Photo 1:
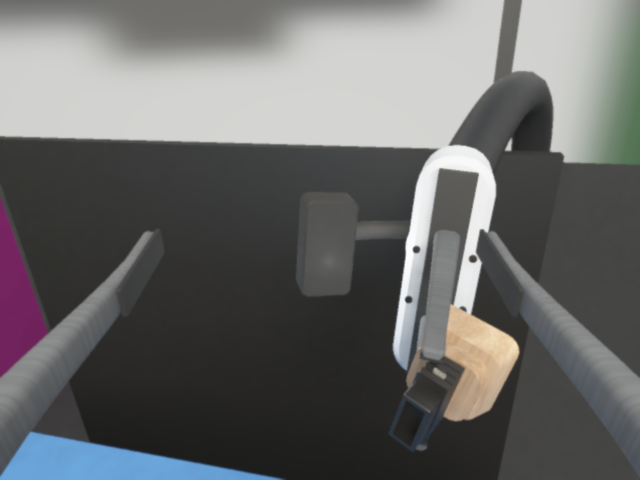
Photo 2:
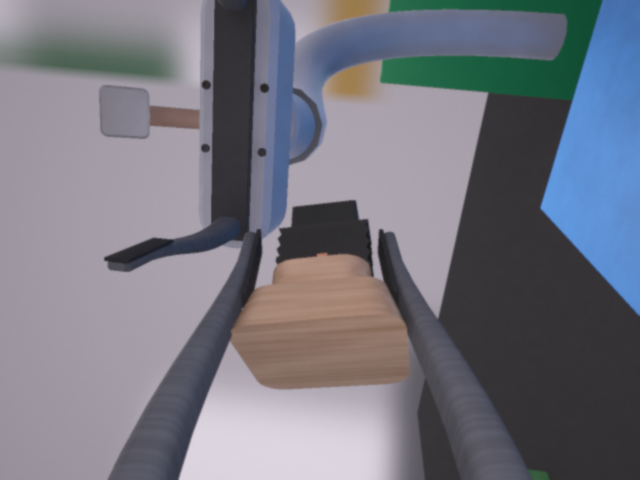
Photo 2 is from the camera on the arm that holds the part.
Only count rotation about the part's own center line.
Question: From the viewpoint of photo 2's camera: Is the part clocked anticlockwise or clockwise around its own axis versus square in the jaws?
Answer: anticlockwise
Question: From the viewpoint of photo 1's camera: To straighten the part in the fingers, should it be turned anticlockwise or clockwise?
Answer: anticlockwise
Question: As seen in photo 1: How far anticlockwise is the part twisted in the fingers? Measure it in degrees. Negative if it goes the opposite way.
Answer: -10
